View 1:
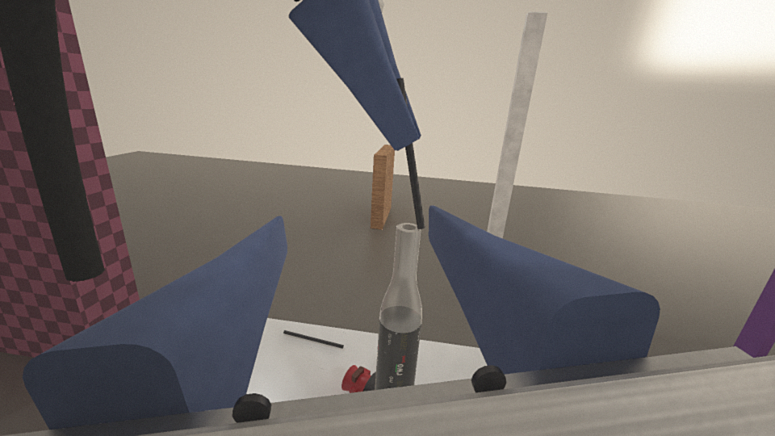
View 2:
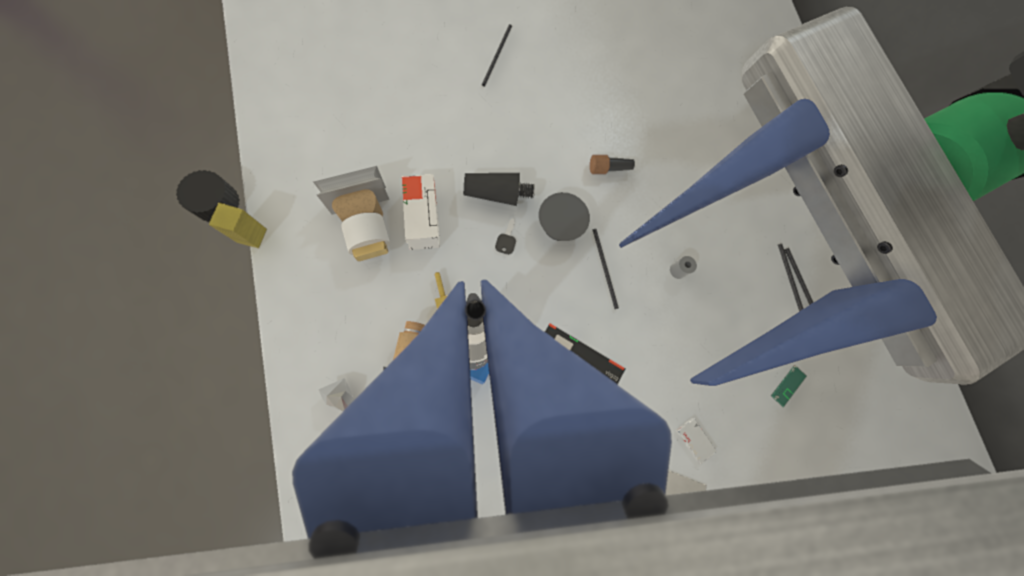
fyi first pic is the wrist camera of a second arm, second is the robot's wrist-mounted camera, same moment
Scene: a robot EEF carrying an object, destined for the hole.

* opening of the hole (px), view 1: [408, 227]
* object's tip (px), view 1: [421, 227]
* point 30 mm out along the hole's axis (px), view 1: [413, 179]
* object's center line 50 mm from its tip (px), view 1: [408, 144]
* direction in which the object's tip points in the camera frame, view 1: [0.17, 0.95, 0.28]
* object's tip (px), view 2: [472, 298]
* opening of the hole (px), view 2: [473, 316]
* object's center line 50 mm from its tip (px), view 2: [474, 303]
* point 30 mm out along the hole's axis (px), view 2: [473, 302]
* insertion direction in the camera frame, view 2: [-0.09, 0.23, 0.97]
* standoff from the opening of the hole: 0.9 mm
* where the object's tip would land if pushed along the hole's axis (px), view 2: [472, 298]
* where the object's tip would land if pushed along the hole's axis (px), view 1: [421, 229]

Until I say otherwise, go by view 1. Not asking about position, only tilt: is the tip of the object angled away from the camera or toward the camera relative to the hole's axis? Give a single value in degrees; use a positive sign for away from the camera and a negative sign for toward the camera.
-3

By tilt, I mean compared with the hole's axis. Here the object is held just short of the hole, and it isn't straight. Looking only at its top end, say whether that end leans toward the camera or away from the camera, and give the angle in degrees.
Away from the camera, 3°

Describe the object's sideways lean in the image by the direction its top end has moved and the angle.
Left, 13°

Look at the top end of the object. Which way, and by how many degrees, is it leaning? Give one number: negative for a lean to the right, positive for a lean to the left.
+13°

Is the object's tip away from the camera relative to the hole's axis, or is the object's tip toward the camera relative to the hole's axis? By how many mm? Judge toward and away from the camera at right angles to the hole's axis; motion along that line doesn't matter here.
toward, 1.5 mm

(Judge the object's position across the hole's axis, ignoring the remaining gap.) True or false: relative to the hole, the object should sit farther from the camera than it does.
True

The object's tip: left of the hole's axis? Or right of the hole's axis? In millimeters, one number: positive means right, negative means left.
7.5

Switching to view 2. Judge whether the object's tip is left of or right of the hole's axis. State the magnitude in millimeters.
left, 0.4 mm
